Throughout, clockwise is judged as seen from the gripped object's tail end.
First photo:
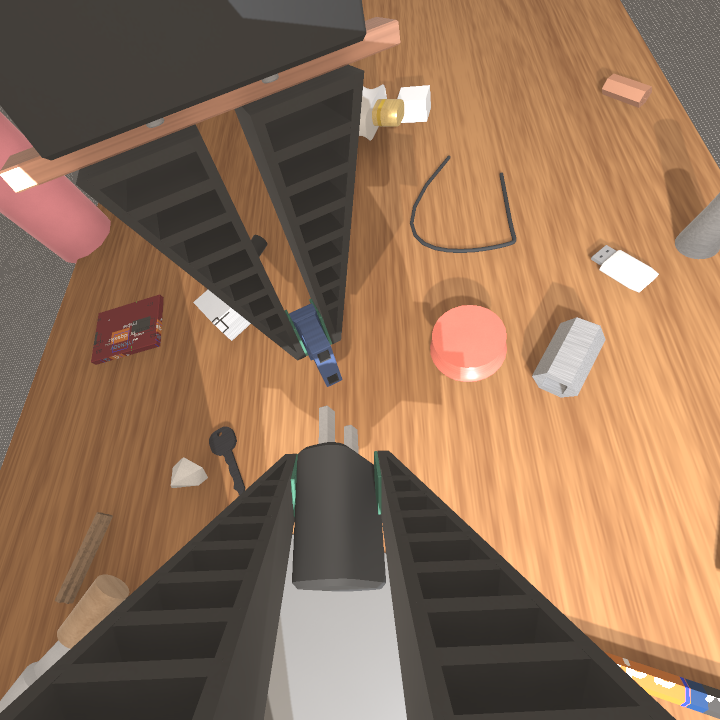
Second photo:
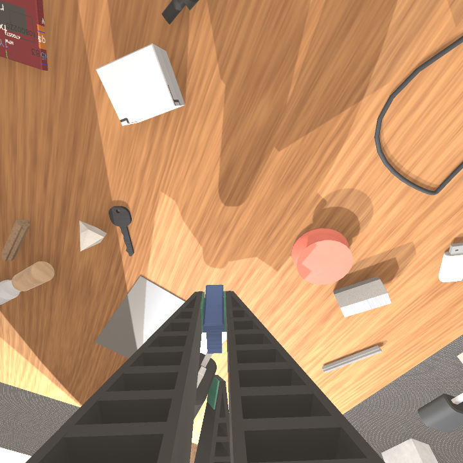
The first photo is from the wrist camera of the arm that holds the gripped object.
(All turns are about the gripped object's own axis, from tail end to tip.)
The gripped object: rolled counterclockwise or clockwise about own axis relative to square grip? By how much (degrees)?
26 degrees counterclockwise
